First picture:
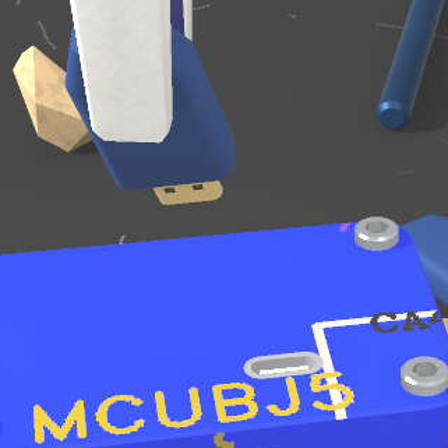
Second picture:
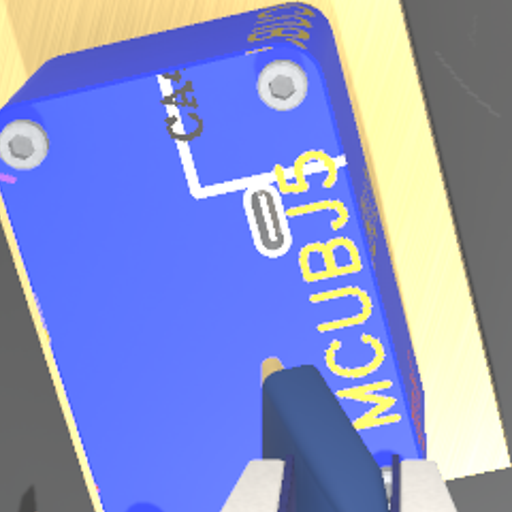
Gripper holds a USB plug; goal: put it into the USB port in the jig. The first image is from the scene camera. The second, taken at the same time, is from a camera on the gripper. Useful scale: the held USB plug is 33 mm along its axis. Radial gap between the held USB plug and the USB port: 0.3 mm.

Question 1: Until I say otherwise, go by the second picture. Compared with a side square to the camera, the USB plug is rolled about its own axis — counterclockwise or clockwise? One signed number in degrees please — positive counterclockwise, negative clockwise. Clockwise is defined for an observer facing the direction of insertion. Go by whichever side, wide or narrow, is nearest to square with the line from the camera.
-24
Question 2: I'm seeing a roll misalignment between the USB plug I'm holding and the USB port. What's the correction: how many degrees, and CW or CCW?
13° CCW
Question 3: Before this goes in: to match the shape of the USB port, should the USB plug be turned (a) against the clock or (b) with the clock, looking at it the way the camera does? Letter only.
a
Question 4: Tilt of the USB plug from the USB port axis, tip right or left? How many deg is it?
25 degrees left
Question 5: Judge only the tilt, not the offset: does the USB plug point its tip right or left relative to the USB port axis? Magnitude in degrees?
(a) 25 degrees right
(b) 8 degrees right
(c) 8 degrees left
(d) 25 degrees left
d
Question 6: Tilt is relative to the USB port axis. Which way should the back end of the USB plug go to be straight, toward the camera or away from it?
Toward the camera, by 6°.
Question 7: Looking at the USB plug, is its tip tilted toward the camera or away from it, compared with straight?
toward
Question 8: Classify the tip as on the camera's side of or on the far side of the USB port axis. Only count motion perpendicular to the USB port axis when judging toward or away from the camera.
Far side
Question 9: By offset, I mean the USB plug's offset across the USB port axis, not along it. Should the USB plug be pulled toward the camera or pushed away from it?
pulled
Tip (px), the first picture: [191, 195]
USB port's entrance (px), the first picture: [283, 365]
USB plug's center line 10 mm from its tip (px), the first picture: [169, 149]
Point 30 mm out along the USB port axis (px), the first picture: [279, 177]
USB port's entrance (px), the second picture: [267, 220]
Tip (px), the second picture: [270, 384]
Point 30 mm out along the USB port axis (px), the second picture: [246, 305]
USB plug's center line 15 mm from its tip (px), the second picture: [312, 458]
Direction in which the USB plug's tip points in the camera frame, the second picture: [-0.39, -0.42, 0.82]
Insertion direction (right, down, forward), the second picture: [0.00, -0.27, 0.96]
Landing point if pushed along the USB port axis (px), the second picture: [286, 294]
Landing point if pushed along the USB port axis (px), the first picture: [201, 373]
